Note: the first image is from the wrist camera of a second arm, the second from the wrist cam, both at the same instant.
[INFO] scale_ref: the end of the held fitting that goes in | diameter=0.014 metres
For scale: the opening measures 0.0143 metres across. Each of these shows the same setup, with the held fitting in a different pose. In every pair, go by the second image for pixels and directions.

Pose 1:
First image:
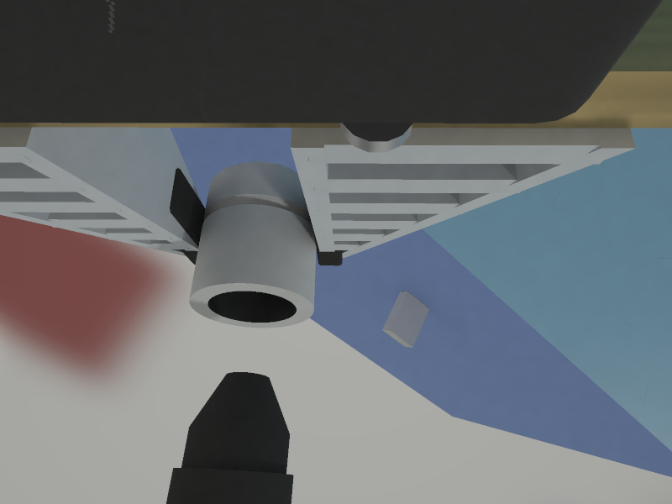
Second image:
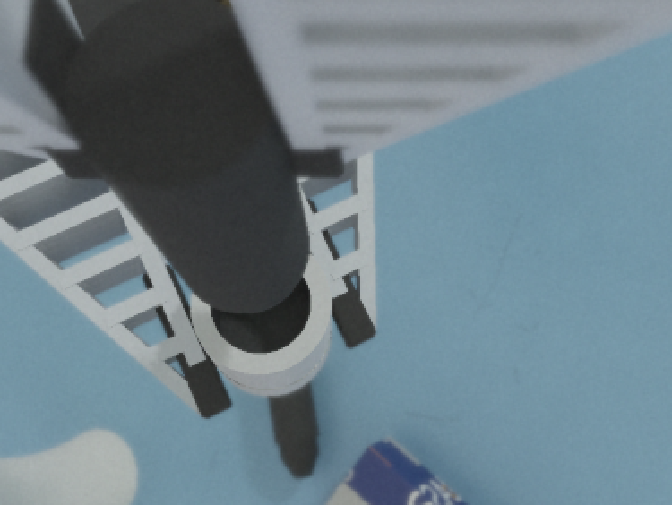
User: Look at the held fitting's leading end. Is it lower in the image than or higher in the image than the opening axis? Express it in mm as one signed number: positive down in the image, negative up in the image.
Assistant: -1.5
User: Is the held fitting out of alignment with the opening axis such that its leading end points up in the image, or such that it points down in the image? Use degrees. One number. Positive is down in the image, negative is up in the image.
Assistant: -1
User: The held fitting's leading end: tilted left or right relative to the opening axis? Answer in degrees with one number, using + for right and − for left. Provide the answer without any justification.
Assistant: 2
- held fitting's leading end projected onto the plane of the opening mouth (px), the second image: (261, 292)
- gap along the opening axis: 11.4 mm

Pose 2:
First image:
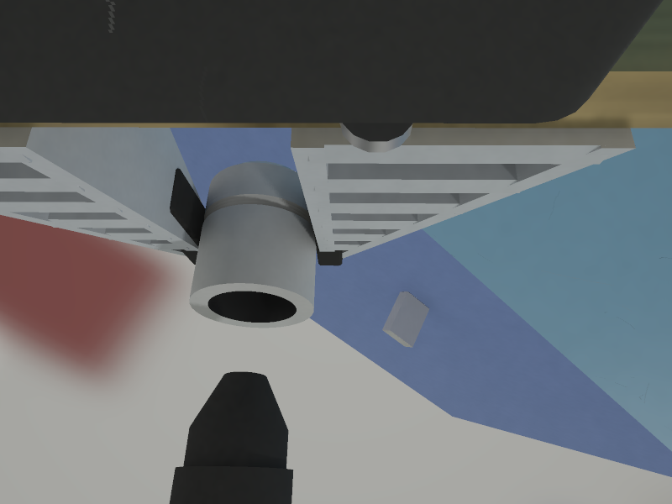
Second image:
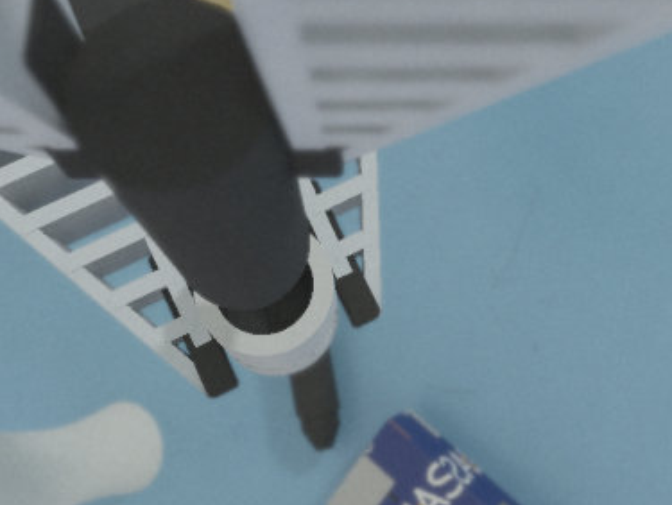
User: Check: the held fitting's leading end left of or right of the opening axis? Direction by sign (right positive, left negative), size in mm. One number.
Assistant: 0.0
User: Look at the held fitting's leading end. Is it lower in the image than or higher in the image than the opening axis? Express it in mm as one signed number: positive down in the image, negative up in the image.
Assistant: 0.1
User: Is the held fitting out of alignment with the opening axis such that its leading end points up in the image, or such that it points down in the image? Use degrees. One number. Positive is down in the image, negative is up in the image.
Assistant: 0
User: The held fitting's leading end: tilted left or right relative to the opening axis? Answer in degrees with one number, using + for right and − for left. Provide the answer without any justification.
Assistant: 0
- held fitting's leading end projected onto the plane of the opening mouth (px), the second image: (263, 285)
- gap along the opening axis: 11.0 mm

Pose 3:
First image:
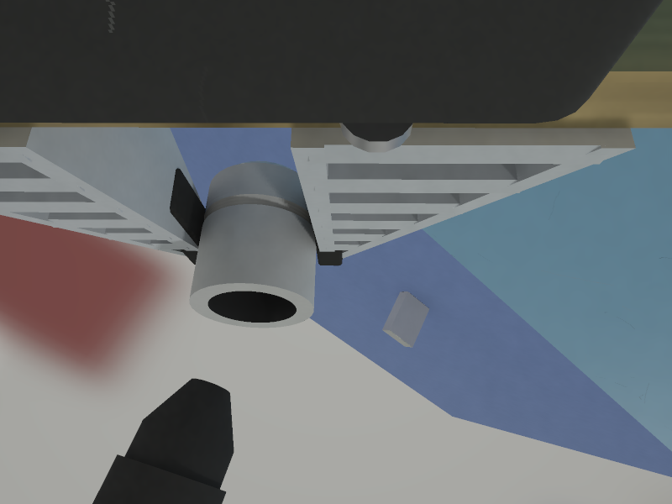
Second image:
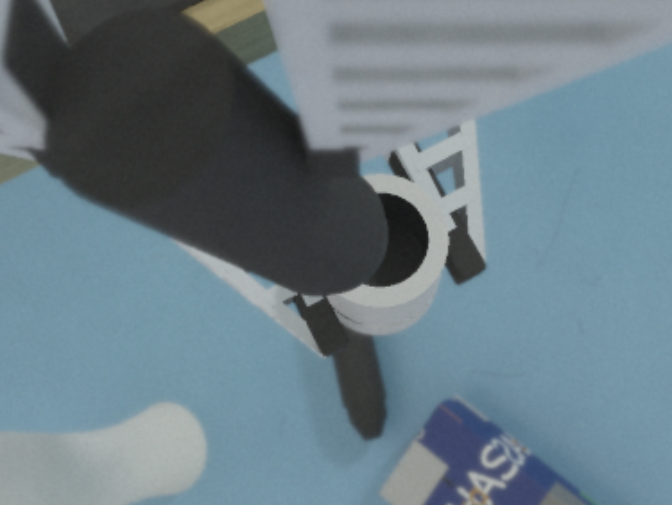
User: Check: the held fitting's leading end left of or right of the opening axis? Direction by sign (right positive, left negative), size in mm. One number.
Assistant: -3.9
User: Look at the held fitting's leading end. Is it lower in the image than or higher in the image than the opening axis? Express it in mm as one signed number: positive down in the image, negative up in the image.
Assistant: 4.9
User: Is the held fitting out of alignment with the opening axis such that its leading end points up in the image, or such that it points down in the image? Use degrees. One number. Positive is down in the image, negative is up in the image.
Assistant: -4
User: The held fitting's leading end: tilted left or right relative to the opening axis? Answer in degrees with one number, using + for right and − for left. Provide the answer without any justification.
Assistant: 15
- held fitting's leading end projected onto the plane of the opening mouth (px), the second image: (352, 271)
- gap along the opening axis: 12.1 mm

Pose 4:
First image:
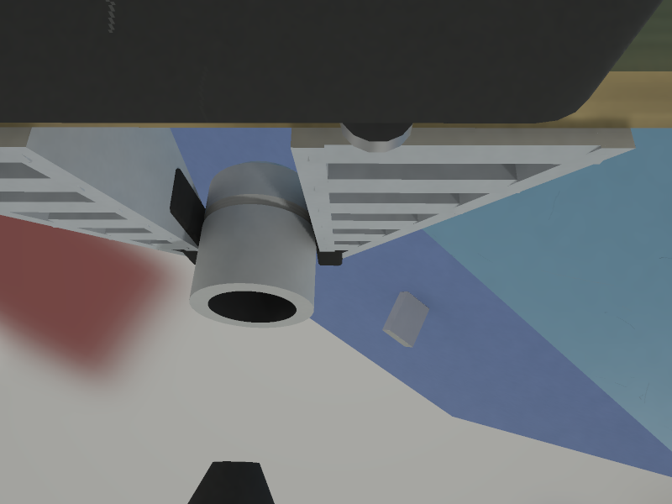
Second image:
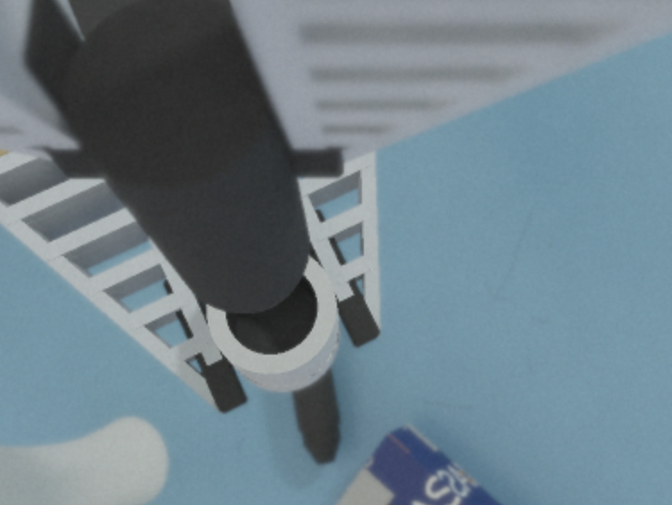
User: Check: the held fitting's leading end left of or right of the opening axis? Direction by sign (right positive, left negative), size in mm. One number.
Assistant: 0.0
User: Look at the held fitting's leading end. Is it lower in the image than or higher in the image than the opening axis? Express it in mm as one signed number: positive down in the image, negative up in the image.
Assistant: 0.0
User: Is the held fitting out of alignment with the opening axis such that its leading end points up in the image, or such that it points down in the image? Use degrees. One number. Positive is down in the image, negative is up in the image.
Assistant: 0
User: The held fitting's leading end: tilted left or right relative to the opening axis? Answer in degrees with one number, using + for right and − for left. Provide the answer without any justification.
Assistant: 0
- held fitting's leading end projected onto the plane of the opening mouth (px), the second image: (271, 308)
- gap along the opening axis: 22.9 mm

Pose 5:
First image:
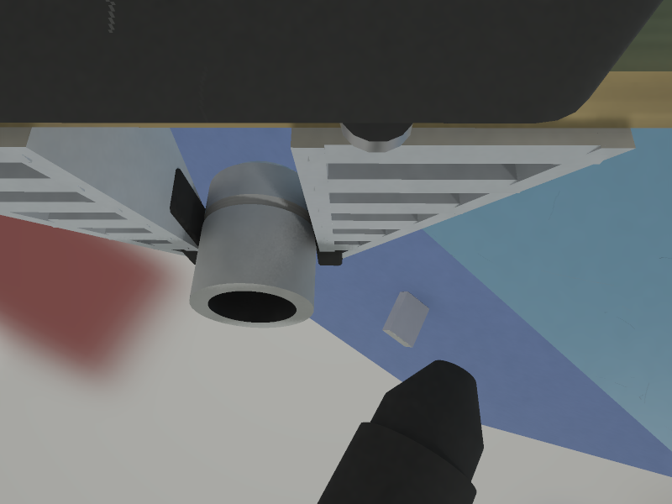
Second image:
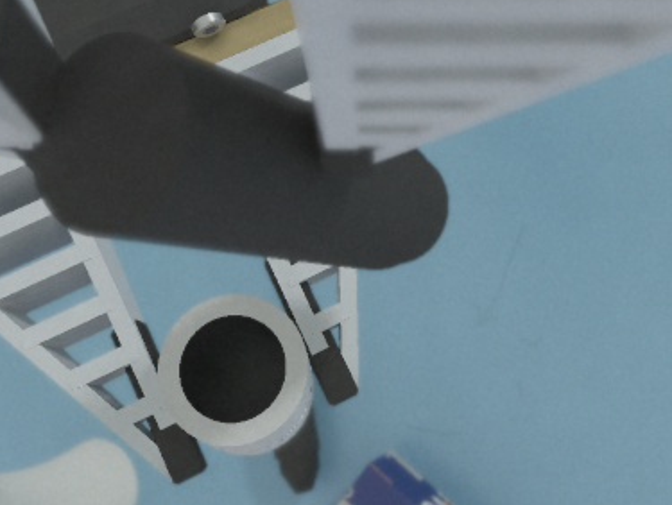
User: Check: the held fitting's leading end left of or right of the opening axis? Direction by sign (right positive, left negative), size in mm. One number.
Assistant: 25.0
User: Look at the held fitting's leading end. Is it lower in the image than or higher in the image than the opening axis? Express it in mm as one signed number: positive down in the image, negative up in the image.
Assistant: -18.1
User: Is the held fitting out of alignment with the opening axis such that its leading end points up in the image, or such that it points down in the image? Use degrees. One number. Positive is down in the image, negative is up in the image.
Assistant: -9
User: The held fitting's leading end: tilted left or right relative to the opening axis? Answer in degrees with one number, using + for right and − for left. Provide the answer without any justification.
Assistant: 29
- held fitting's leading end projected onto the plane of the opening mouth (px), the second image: (416, 237)
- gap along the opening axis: 11.5 mm

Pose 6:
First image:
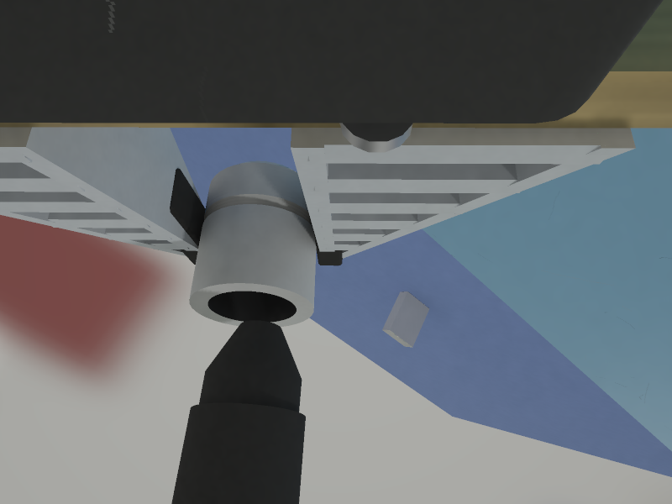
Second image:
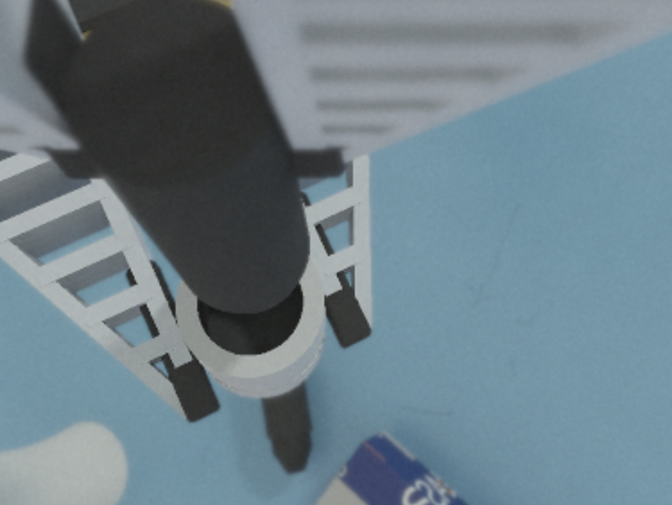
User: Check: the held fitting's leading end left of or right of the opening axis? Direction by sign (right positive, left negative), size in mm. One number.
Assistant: 0.8
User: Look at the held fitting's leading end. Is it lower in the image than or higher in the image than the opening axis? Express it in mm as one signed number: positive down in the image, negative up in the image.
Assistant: -3.1
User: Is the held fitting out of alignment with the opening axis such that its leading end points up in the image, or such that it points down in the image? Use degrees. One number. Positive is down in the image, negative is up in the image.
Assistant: 0
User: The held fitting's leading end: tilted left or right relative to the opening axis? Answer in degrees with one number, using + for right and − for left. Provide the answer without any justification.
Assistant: 2
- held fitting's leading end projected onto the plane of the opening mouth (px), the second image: (257, 279)
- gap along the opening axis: 4.1 mm
